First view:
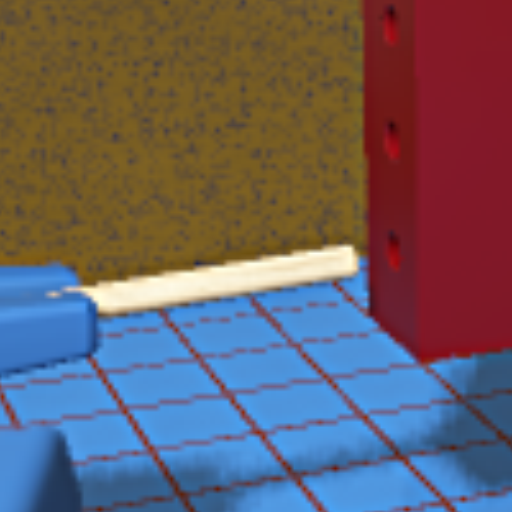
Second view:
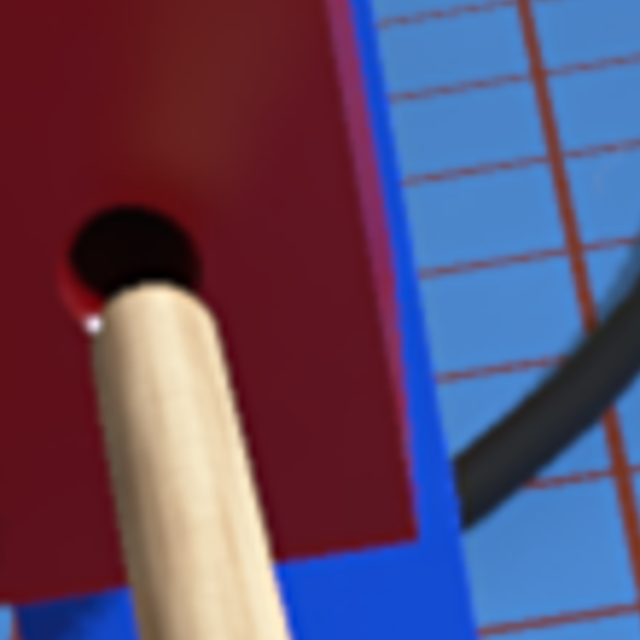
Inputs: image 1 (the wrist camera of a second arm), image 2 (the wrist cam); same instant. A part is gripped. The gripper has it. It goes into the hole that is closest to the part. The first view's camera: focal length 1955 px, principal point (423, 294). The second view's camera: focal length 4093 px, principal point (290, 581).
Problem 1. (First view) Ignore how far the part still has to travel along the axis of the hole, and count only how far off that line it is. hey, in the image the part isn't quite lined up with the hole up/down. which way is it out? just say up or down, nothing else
down
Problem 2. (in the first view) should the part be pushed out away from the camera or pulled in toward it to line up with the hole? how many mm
pushed out away from the camera, 0.9 mm
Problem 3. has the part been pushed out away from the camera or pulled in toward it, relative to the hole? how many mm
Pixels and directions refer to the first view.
pulled in toward the camera, 0.9 mm
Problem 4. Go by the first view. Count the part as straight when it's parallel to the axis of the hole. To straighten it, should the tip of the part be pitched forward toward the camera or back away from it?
The tip should be pitched forward toward the camera.
